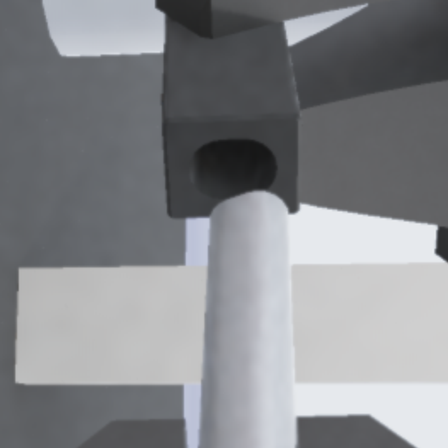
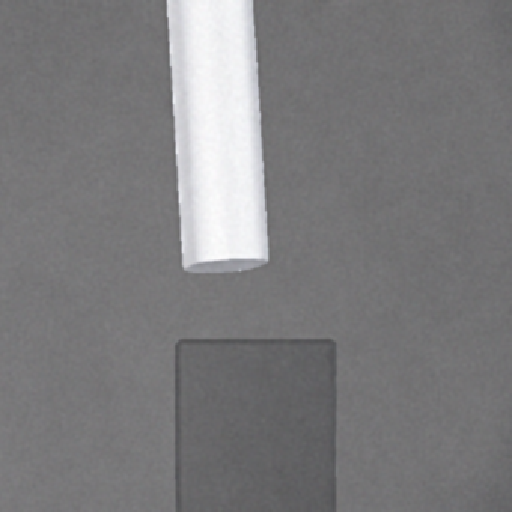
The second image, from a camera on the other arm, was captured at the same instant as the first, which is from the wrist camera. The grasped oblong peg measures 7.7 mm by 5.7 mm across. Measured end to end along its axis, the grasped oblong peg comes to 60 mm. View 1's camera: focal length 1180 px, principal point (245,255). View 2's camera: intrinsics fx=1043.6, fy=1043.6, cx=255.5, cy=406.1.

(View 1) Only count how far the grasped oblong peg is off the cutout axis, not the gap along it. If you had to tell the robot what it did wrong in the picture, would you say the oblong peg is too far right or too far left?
I'd say it's too far right.
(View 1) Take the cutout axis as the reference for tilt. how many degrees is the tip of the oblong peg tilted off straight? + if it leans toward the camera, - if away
+3°
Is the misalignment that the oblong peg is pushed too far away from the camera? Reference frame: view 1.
Yes
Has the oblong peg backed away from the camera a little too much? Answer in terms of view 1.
Yes
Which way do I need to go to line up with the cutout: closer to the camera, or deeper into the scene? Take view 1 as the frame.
Closer to the camera.
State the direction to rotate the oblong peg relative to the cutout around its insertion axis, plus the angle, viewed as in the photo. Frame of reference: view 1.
clockwise, 21°
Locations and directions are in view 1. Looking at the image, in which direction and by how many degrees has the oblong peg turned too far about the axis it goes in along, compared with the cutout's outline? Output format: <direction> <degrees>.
counterclockwise 21
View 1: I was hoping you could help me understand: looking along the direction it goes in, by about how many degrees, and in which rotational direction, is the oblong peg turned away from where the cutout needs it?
21° counterclockwise
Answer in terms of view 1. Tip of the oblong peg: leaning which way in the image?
Right
